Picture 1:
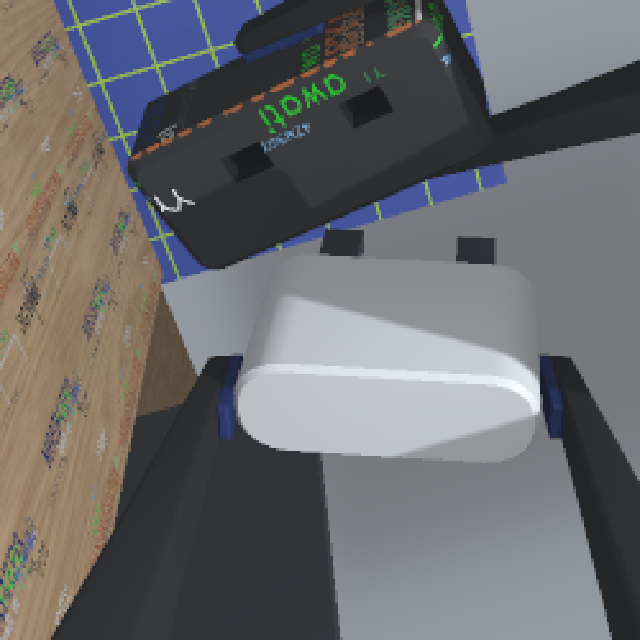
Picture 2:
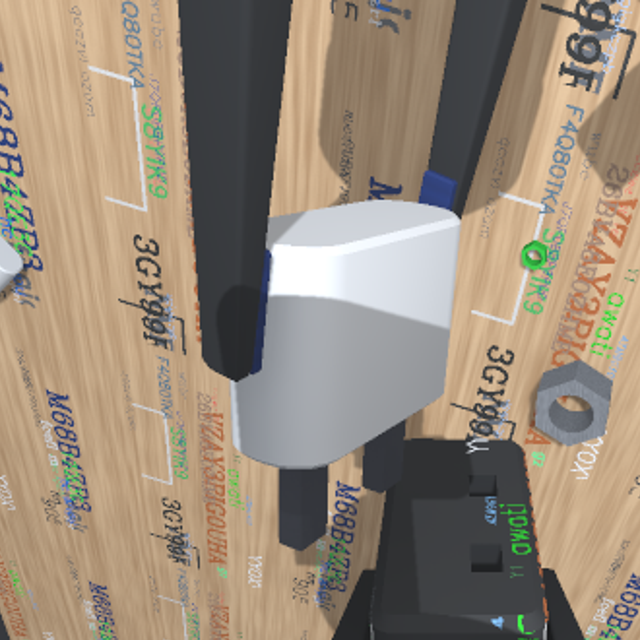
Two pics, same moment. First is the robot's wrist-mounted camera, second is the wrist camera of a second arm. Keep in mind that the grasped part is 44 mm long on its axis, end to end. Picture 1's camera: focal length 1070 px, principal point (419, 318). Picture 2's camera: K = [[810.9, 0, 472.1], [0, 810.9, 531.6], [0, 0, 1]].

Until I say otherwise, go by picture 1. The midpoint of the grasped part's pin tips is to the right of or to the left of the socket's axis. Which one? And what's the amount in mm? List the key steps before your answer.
Tip at (410, 242), socket at (305, 135)
Gap along the axis ≈ 6.6 mm
Pushed straight in, it lands at (409, 219)
Its miss has a component of 103.8 px to the right
Scale that way ≈ 6.02 px/mm
Offset = 103.8 / 6.02 = 17.2 mm
Answer: 17.2 mm right
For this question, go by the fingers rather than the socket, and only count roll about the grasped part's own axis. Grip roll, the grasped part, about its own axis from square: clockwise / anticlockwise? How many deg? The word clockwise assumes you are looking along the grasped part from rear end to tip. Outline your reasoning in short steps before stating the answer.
Across its tip, its midline runs from (326, 237) to (495, 246)
Square in the fingers, that would run from (326, 237) to (495, 246)
So it's rolled about 0°
Answer: 0°
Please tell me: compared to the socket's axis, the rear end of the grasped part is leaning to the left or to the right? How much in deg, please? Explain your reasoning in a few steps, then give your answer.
Tip at (410, 242)
30 mm back along its center line: (394, 353)
If it were straight, that would be at (417, 363)
The difference has a component of 22.8 px to the left
At about 6.88 px/mm, that's 22.8 / 6.88 = 3.3 mm
Its rear end leans asin(3.3 / 30) = 6° that way, so its tip points to the right
Answer: 6° left
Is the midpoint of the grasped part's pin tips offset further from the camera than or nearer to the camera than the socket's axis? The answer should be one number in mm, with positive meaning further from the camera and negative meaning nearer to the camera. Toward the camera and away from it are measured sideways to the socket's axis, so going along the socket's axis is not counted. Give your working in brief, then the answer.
Picture 1: tip at (410, 242), socket at (305, 135)
Picture 2: tip at (345, 511), socket at (484, 519)
Let g be the gap along the axis, d the offset away from picture 1's camera, and s the offset to the right in picture 1
s ≈ 17.3 mm
In picture 1 it looks 15.8 mm out along the axis: 0.51 g + 0.86 d - 0.08 s = 15.8
In picture 2 it looks 0.8 mm out along the axis: 0.83 g + 0.25 d - 0.5 s = 0.8
Solving: g = 6.5 mm, d = 16.1 mm
Answer: 16.1
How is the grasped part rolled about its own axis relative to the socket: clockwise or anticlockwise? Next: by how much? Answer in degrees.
27° clockwise
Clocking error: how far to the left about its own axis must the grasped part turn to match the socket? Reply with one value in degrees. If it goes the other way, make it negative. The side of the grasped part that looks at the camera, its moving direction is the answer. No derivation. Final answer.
27
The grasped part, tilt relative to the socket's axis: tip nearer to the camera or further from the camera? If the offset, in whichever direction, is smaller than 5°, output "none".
none
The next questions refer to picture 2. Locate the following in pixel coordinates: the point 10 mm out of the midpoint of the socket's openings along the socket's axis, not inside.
(485, 468)
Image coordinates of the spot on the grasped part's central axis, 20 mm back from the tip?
(349, 392)
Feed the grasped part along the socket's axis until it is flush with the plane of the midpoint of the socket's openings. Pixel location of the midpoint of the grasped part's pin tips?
(348, 544)
